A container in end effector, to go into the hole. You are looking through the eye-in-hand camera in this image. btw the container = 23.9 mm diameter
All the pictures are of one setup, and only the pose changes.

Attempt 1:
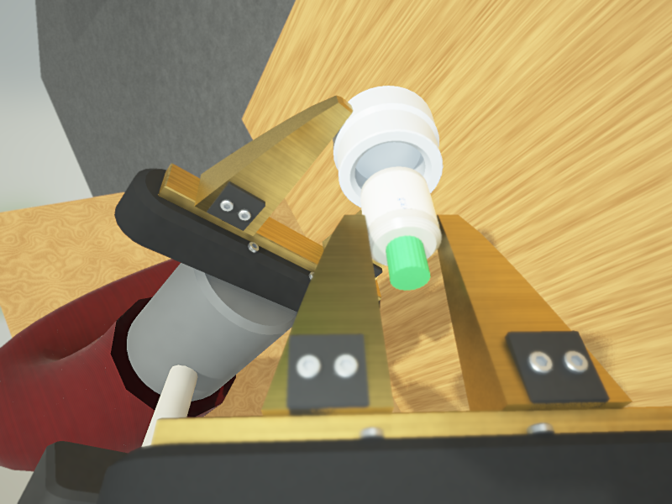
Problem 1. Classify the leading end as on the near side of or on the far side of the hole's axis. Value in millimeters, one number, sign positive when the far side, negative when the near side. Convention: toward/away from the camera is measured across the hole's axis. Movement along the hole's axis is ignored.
0
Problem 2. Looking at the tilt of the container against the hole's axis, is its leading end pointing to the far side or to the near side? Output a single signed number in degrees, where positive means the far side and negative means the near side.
0
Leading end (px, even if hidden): [393, 190]

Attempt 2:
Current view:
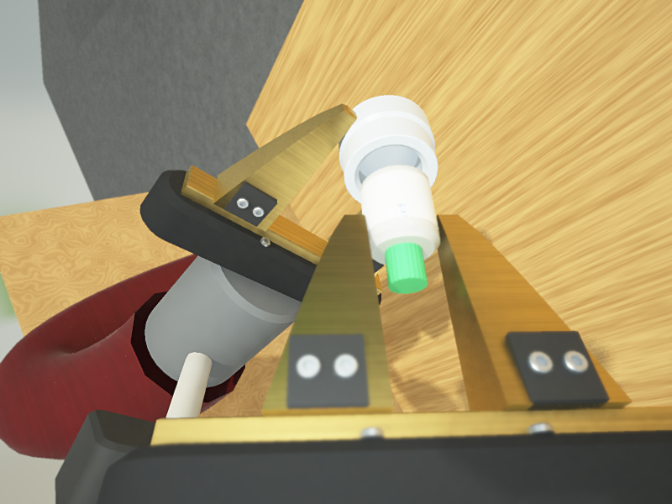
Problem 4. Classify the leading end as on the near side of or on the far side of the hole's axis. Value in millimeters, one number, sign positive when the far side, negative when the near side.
-14
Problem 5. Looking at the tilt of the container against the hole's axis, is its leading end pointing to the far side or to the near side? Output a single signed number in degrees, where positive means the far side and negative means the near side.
-11
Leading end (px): [394, 183]

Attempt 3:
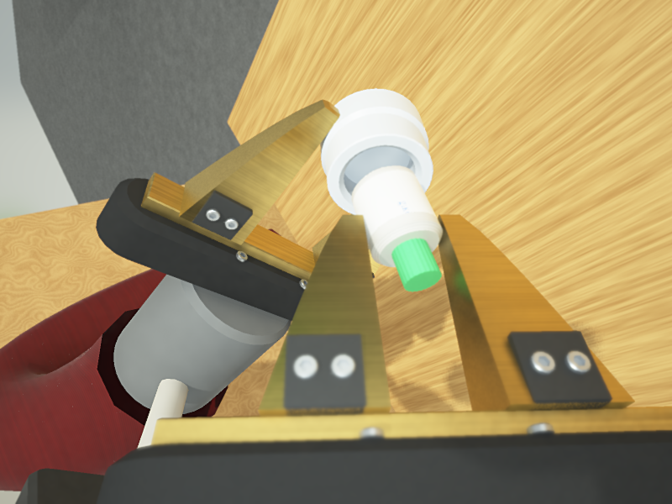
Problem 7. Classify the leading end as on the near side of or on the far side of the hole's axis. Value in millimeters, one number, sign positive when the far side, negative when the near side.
-1
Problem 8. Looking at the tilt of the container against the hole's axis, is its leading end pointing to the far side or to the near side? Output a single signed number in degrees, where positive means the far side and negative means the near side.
-9
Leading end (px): [382, 187]

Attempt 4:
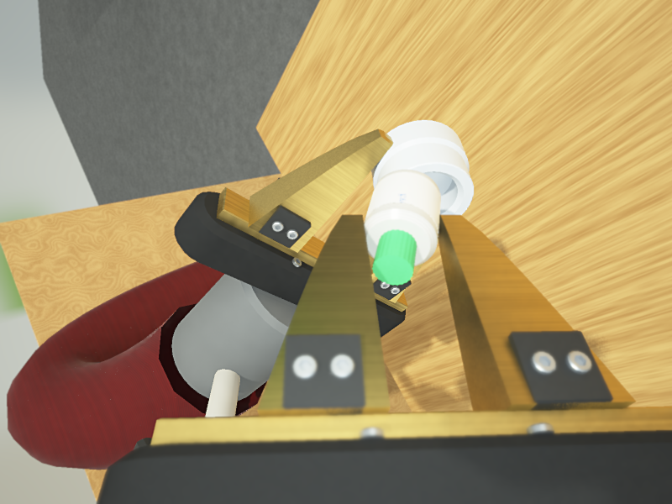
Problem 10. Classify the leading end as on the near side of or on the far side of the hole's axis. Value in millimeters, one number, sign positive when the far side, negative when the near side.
-19
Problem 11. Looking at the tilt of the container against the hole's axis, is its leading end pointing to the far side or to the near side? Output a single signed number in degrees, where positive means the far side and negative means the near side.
12
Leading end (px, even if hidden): [407, 195]

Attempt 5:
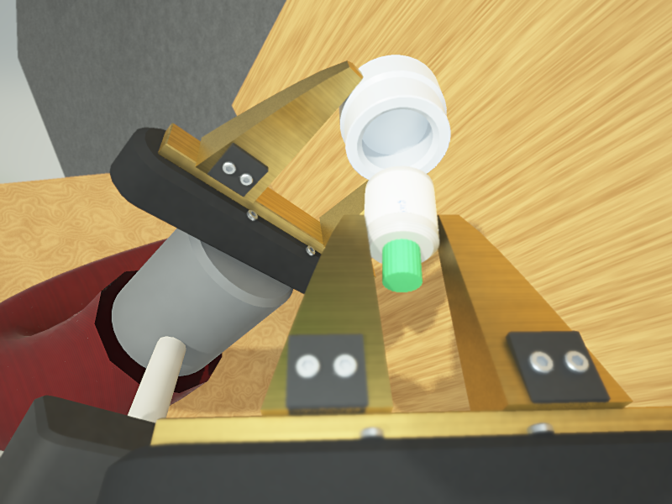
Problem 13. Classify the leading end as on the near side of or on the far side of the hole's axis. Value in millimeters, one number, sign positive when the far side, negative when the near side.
6
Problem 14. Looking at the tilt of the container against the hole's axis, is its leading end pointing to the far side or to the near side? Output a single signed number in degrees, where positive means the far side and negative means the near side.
-4
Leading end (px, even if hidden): [399, 187]

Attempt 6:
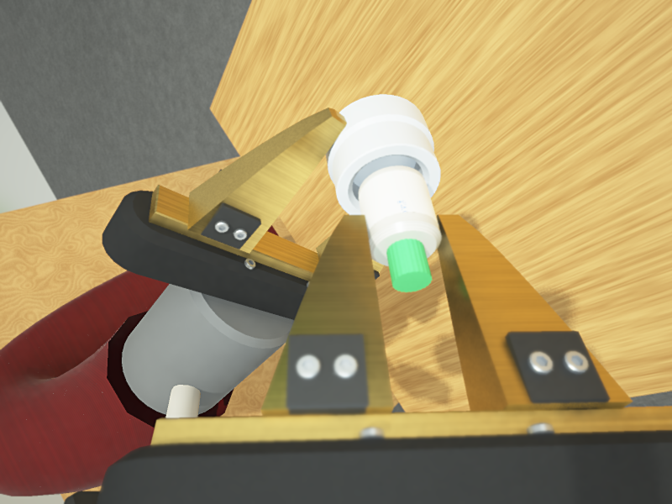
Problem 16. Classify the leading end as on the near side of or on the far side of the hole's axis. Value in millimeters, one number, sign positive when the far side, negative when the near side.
-3
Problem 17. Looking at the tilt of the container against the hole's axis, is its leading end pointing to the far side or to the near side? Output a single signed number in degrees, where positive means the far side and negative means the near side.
-1
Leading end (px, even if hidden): [391, 187]

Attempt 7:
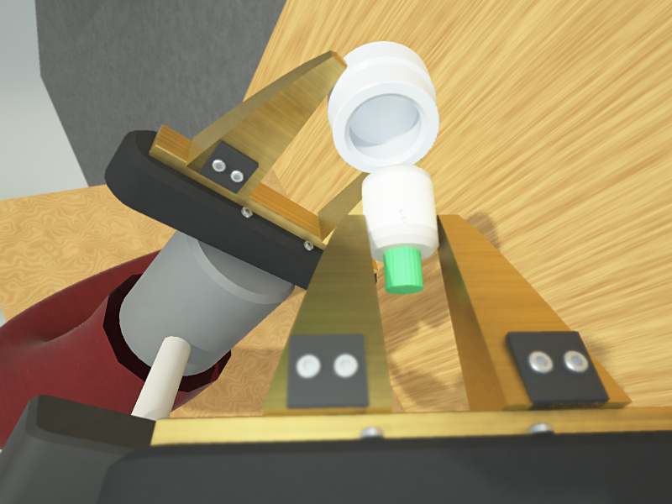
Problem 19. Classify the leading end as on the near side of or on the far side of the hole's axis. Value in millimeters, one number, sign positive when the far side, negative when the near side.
7
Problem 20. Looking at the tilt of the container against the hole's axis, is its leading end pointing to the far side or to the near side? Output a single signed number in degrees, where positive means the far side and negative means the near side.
-19
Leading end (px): [396, 179]

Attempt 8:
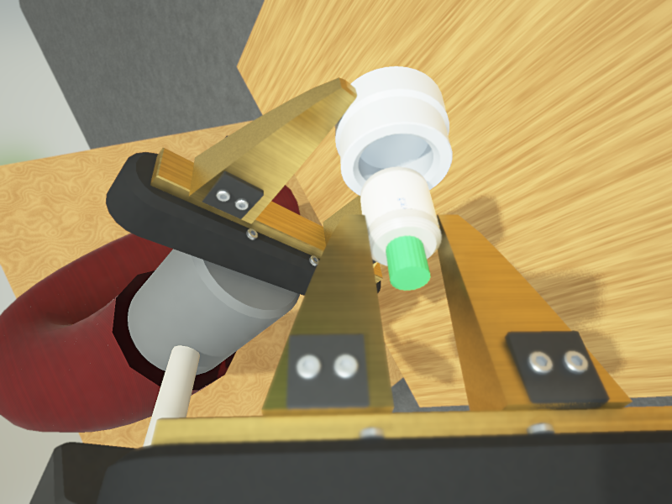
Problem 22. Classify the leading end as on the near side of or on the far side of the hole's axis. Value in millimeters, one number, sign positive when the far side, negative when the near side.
7
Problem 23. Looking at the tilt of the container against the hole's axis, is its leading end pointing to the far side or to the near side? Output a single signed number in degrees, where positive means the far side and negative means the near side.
7
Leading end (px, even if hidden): [393, 190]
